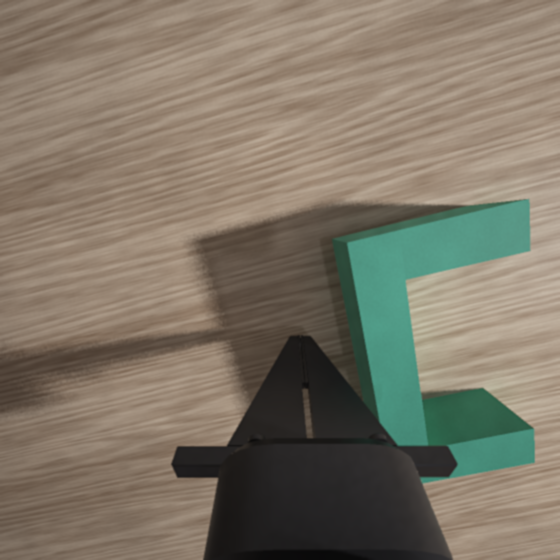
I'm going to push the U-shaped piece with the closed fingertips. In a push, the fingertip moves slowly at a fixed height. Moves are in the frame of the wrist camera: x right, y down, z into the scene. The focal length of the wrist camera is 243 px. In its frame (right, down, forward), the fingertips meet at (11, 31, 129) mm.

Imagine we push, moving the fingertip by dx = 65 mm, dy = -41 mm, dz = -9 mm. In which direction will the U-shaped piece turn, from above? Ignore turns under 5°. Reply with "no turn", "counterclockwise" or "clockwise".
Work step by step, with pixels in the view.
The push goes from (300, 337) to (433, 259).
In the view, it goes mostly right.
The center of mass is at (412, 352). Projected to the push's height, it's at (409, 349).
The push's line passes above the center of mass.
Pushing right, above the center of mass, turns it clockwise.
Answer: clockwise
